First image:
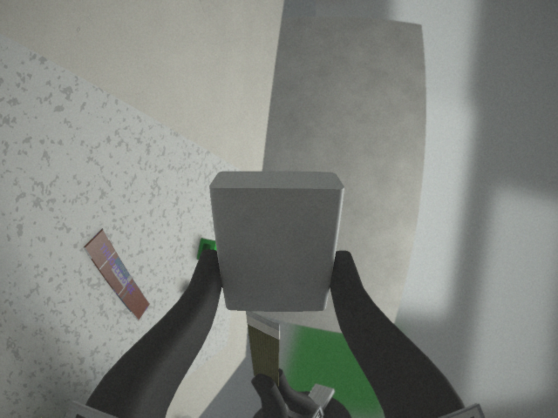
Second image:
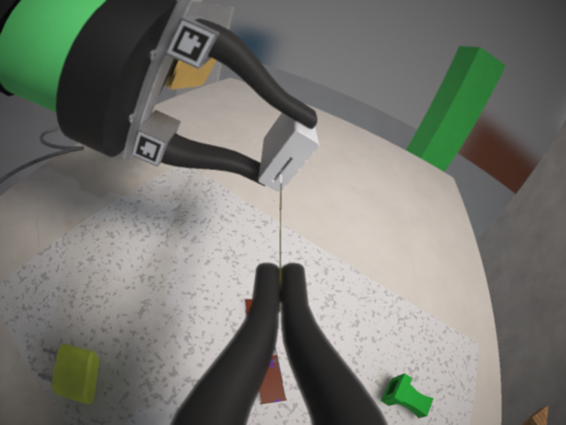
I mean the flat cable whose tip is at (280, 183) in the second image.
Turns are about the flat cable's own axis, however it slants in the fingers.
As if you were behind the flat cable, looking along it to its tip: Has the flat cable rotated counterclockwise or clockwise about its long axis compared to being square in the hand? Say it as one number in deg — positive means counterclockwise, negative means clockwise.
-1
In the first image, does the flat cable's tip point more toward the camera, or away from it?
Toward
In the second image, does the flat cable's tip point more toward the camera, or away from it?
Away
